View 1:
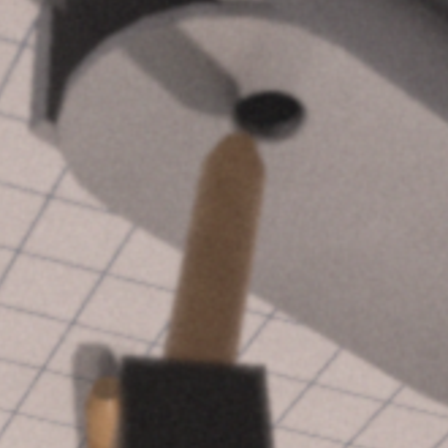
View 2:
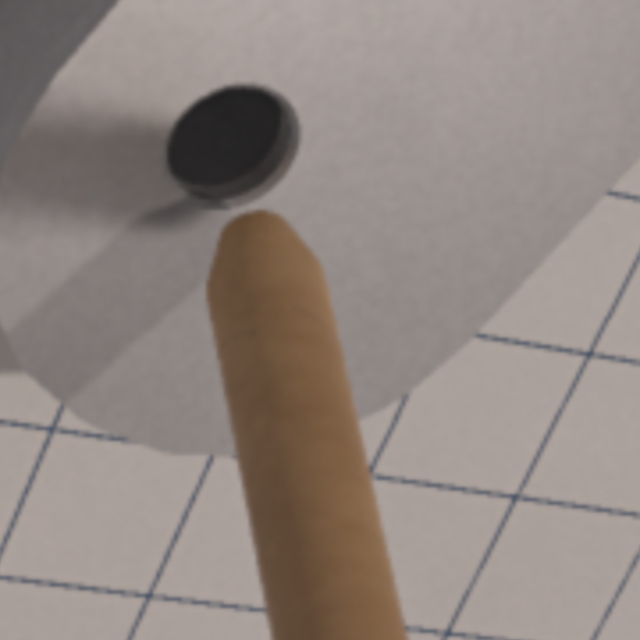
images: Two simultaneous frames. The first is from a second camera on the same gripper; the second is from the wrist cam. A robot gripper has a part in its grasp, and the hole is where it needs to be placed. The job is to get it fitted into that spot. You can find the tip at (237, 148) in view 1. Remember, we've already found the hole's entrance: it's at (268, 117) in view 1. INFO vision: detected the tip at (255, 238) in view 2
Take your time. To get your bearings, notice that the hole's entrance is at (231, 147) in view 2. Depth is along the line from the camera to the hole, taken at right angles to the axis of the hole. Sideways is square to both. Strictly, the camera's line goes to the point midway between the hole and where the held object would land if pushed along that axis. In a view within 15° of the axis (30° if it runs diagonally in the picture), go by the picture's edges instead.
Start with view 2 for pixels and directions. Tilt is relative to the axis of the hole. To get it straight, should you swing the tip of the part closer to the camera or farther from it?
farther

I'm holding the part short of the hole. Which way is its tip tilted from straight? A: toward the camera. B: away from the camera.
A

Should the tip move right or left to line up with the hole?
Right

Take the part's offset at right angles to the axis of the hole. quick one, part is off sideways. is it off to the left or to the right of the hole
to the left

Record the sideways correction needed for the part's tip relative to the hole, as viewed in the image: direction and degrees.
Left, 14°

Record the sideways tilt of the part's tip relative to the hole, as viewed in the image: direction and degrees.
Right, 14°

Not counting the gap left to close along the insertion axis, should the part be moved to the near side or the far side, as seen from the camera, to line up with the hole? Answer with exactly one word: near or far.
near

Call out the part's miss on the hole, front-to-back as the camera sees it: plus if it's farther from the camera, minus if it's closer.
+3.1 mm
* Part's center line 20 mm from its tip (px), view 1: (216, 265)
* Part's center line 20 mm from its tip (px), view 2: (304, 471)
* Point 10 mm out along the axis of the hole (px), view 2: (287, 232)
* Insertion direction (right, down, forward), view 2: [-0.27, -0.57, 0.77]
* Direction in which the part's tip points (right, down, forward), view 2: [-0.08, -0.71, 0.70]
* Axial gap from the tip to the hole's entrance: 4.8 mm
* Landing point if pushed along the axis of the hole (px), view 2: (229, 197)
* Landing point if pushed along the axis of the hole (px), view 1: (236, 116)
